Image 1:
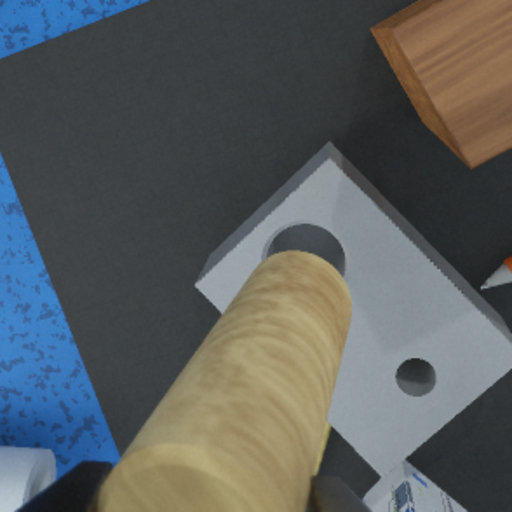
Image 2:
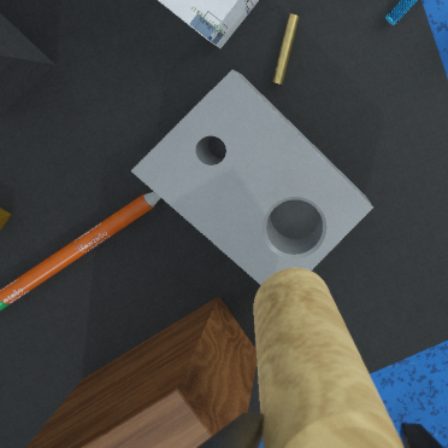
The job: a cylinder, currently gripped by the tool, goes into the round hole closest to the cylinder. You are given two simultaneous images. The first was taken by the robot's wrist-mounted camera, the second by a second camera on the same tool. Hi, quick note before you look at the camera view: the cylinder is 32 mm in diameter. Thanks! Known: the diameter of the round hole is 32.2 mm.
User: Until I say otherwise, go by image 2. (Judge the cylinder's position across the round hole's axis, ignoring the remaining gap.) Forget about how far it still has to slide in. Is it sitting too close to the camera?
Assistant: No
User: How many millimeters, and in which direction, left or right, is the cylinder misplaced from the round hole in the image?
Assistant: 1.0 mm, right
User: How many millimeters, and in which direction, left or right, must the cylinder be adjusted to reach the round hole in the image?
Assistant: 1.0 mm, left
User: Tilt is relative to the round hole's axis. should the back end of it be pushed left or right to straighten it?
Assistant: left
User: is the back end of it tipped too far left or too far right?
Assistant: right
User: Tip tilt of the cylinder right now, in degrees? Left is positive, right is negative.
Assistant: +8°
